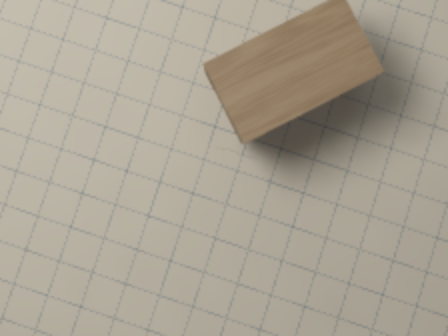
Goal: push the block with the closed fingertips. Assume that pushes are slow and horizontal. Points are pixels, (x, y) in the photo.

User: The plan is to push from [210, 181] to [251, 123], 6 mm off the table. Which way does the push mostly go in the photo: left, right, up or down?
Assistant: up

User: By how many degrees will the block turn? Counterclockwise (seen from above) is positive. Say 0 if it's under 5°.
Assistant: 0
